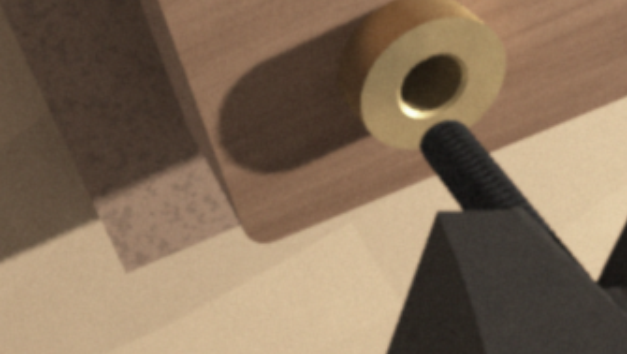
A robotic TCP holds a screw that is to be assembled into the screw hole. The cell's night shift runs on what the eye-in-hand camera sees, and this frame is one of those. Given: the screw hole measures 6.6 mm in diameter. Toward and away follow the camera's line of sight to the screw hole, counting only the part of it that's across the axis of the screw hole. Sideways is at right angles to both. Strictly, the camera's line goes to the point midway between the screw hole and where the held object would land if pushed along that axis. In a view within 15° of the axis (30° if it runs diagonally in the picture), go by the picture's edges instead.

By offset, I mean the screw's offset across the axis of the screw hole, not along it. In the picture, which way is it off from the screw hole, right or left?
left

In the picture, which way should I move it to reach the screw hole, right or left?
right

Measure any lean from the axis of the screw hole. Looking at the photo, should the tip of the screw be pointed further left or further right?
It should be pointed further left.

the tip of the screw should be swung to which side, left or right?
left

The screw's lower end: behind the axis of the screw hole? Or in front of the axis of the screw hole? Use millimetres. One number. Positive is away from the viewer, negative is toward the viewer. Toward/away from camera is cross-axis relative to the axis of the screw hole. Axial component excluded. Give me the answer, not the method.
1

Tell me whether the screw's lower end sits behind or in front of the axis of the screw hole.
behind
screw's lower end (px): [442, 139]
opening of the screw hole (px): [432, 86]
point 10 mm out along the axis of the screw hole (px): [475, 127]
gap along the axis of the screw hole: 7 mm
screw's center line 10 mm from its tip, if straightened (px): [487, 187]
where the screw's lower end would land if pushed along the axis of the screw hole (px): [414, 110]
